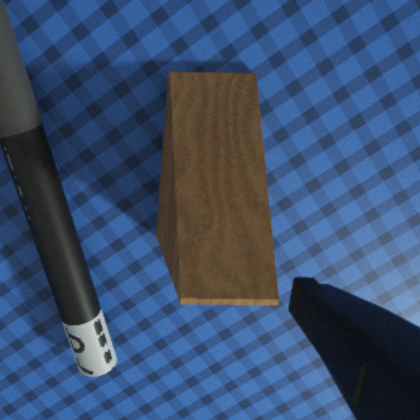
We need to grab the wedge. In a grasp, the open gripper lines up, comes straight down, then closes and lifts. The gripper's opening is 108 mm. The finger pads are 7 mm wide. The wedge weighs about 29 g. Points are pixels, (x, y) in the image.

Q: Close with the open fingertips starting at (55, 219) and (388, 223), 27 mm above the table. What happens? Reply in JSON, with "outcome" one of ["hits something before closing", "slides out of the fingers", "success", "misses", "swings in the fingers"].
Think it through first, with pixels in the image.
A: Way in: clear.
The fingers overlap it by 13 mm from their tips.
Width at the pads: 28 mm
Once gripped, the pads press on it head-on.
Weight: about 29 g
Center of mass: (210, 198), 4 mm horizontally from the middle of where it's gripped
The pads can hold that.
Answer: {"outcome": "success"}
